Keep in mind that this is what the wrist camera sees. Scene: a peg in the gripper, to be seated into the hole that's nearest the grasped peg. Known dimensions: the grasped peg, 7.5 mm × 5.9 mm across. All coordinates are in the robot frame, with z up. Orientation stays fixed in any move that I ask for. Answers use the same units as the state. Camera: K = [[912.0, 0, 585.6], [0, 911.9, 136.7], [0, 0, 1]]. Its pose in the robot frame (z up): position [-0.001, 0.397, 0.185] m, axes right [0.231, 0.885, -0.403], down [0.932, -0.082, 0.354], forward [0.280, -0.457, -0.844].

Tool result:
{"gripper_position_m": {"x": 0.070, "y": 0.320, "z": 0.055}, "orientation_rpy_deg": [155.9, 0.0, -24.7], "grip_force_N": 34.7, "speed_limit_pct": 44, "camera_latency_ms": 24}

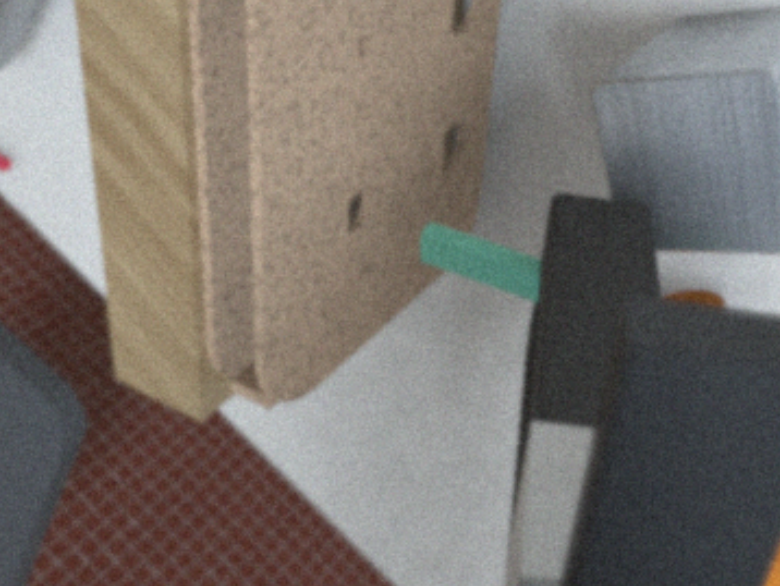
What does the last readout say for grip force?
34.7 N
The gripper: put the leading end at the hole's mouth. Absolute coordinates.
{"x": 0.063, "y": 0.305, "z": 0.054}
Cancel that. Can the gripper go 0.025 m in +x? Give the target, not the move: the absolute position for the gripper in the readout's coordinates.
{"x": 0.095, "y": 0.320, "z": 0.055}
